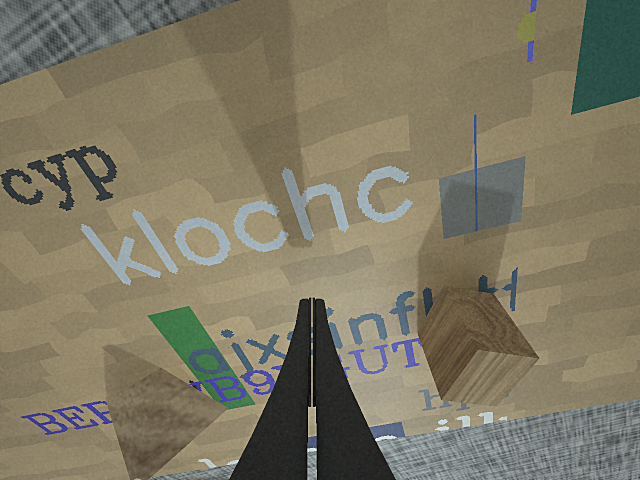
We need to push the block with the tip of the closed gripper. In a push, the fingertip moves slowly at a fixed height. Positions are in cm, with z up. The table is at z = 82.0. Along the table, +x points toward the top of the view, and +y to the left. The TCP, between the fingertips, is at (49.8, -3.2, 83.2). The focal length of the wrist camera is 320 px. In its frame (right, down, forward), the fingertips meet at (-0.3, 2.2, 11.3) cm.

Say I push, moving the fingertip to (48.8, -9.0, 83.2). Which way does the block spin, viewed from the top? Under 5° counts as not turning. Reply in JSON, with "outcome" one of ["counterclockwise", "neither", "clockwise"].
{"outcome": "clockwise"}

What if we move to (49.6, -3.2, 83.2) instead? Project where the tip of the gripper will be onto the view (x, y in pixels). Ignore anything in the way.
(312, 307)
